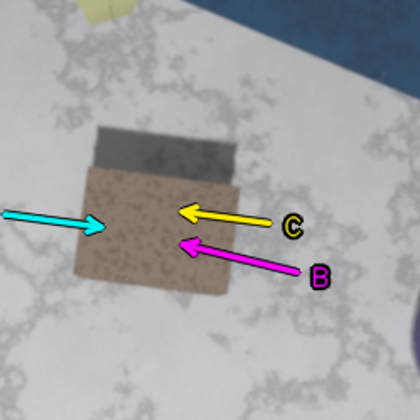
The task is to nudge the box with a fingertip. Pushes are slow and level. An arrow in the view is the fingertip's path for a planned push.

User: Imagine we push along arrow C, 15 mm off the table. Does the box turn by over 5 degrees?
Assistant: Yes.
